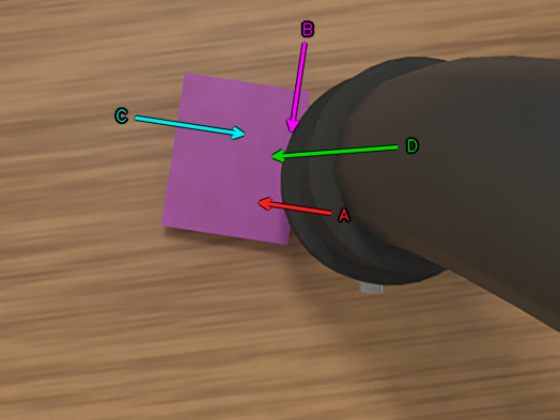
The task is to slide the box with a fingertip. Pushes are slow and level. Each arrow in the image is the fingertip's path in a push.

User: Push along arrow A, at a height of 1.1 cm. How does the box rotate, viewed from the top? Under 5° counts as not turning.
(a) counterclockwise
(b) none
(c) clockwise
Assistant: c
